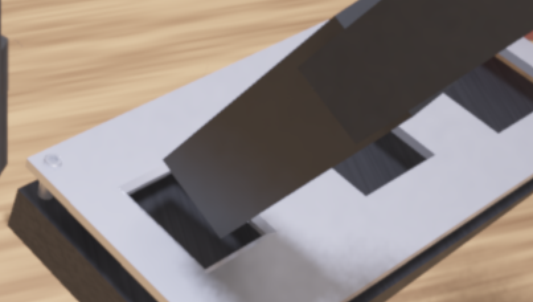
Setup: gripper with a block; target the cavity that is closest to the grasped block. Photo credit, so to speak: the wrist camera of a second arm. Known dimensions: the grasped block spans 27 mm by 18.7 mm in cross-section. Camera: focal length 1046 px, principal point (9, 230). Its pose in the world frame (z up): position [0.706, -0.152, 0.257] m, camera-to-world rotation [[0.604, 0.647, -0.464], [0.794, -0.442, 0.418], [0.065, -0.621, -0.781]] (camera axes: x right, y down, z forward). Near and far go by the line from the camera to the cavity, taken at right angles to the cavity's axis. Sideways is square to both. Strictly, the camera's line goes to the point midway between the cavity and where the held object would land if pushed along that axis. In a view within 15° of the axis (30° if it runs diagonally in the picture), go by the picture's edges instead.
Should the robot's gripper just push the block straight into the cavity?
No. Swing the block's back end 20 deg to the left and 13 deg away from the viewer, pivoting on its tip. Roll it 6 deg clockwise, as seen from its back end. Then slide it straight in.

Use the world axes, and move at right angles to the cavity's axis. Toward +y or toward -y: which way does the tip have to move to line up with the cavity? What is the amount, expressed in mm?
1 mm +y

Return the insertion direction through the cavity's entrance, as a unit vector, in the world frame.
[0.00, -0.08, -1.00]

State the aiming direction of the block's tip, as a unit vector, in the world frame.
[-0.40, -0.06, -0.92]

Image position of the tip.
(212, 183)

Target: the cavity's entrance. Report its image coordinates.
(197, 209)

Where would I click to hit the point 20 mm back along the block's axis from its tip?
(252, 154)

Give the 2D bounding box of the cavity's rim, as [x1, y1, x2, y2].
[126, 157, 268, 266]

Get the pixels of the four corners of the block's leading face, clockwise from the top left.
(161, 159), (205, 129), (262, 206), (220, 238)

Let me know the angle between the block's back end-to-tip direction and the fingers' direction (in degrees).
0

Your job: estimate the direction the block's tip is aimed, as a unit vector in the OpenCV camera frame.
[-0.35, 0.34, 0.87]

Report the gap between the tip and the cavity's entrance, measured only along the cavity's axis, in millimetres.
13

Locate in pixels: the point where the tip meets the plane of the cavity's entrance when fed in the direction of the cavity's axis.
(200, 215)

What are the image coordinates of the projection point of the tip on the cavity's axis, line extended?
(209, 177)
